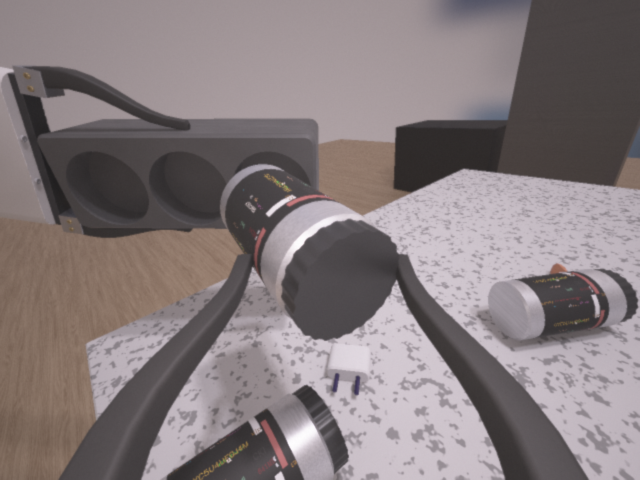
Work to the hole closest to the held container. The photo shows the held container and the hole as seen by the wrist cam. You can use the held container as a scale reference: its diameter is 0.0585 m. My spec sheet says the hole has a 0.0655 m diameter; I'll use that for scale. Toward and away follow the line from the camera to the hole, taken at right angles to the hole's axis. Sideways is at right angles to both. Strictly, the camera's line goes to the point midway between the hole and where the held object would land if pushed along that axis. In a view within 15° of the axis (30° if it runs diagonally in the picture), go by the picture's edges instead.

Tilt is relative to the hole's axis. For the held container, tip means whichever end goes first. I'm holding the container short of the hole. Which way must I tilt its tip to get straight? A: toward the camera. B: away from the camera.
A

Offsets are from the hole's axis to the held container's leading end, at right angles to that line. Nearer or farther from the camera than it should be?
nearer

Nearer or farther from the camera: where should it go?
farther

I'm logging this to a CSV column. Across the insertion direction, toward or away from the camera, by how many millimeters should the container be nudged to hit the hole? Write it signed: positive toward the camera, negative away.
-2

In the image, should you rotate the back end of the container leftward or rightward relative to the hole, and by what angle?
Leftward, 27°

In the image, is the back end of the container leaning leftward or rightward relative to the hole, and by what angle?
Rightward, 27°

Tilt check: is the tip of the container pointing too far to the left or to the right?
left

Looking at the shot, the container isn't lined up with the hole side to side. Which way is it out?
Left

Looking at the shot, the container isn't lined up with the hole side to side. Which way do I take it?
Right
